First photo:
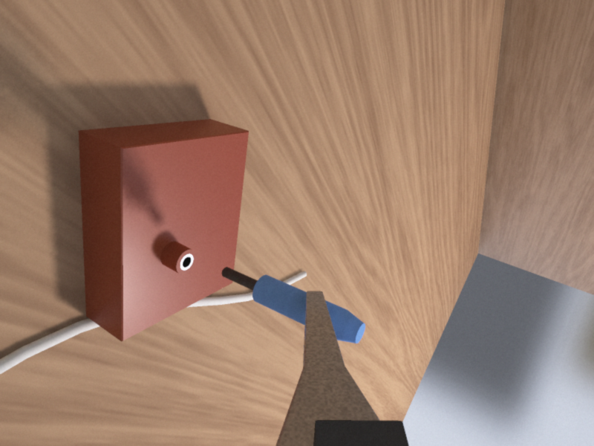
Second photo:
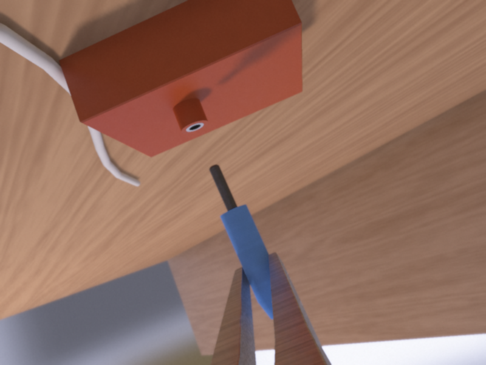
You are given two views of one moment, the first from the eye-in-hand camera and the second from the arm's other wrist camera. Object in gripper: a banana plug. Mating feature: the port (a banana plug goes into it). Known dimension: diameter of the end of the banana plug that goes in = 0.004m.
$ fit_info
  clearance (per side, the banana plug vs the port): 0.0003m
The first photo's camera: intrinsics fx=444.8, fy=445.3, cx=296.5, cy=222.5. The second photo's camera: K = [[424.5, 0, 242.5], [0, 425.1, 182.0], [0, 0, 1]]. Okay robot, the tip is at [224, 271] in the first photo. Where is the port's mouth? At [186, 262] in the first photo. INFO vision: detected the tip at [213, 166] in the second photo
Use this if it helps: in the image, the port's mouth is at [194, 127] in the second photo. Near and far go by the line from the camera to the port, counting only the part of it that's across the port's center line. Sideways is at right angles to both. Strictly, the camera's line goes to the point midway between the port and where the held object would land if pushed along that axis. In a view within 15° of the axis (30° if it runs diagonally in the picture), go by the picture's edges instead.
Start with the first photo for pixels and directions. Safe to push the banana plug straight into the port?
Not yet. Tilt the banana plug's rear end 2 degrees toward the bottom of the picture, pivoting on its tip. Move the banana plug 3.5 mm toward the bottom of the picture and 3.9 mm toward the viewer. Then push it straight in.
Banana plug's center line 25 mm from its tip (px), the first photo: [277, 295]
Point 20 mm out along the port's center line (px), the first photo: [225, 282]
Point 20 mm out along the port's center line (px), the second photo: [214, 177]
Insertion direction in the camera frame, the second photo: [-0.37, -0.92, 0.16]
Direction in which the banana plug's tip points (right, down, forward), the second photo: [-0.41, -0.90, 0.16]
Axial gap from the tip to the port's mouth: 14.7 mm
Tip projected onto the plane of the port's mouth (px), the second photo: [199, 130]
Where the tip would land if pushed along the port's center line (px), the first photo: [196, 257]
